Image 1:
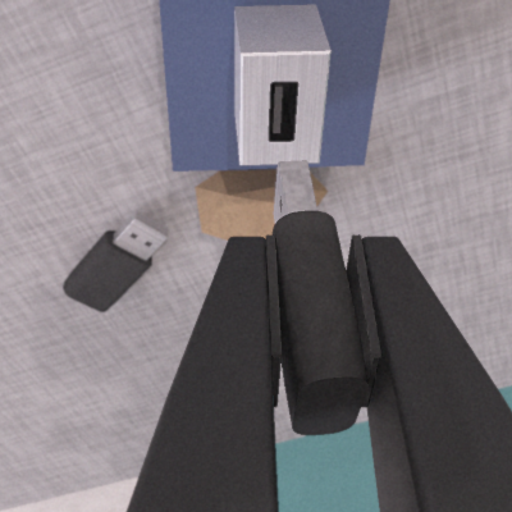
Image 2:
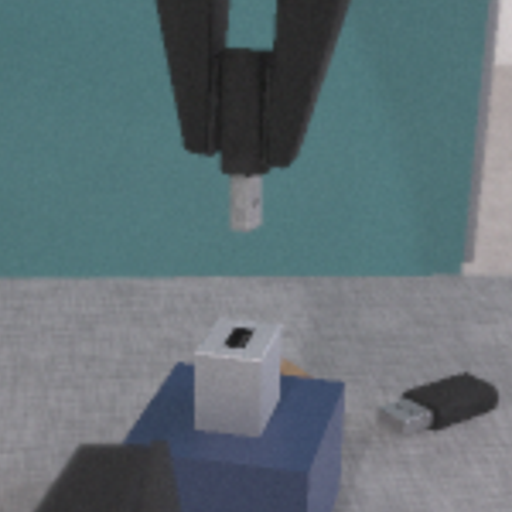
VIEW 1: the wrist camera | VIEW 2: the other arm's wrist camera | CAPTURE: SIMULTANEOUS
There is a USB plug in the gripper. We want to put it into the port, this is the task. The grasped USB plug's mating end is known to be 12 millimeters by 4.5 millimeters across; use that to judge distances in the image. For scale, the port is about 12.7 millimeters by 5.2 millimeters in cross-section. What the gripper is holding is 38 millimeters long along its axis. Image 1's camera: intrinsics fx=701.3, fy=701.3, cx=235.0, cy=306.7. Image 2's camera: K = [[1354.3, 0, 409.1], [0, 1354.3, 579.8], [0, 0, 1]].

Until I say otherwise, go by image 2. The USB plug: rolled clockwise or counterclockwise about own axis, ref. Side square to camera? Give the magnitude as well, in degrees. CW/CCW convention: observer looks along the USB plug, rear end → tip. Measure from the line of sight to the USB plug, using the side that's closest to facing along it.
Can't tell exactly from this view: somewhere between 18.0 degrees clockwise and 12.0 degrees counterclockwise. A closer look or another angle would help.
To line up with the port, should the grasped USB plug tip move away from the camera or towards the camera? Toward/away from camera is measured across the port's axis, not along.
away
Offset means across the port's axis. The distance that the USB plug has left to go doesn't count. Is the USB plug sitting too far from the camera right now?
No
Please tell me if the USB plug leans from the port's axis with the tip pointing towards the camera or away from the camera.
towards
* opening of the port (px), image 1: (282, 112)
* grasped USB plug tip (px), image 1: (289, 187)
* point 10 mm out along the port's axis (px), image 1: (288, 142)
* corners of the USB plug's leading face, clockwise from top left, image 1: (277, 160), (307, 158), (300, 212), (273, 213)
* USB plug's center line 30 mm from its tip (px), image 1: (318, 354)
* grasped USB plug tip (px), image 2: (245, 228)
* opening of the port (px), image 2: (239, 337)
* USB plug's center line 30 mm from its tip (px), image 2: (247, 87)
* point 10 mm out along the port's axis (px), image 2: (239, 297)
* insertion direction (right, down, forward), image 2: [-0.08, 0.84, 0.53]
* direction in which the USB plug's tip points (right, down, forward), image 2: [-0.06, 0.93, 0.36]
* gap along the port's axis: 28.1 mm
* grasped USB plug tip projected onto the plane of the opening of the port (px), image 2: (243, 344)
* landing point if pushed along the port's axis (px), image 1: (273, 96)
